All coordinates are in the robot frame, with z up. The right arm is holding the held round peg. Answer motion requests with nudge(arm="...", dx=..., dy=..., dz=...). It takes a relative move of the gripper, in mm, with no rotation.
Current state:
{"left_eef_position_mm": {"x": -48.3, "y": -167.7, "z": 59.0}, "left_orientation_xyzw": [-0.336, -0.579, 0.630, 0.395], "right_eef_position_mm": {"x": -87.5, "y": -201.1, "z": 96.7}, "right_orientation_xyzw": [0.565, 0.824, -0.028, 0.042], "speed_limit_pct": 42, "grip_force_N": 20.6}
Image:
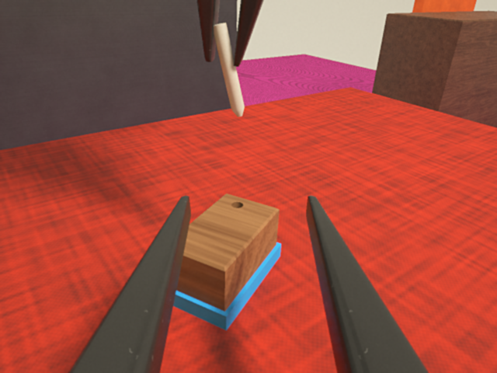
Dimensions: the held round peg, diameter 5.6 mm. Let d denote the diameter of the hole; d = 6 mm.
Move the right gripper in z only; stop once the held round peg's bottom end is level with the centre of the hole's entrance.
nudge(arm="right", dx=0.0, dy=0.0, dz=-44.9)

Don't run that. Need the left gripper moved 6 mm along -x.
nudge(arm="left", dx=-6.0, dy=0.0, dz=0.0)

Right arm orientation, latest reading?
[0.565, 0.824, -0.028, 0.042]
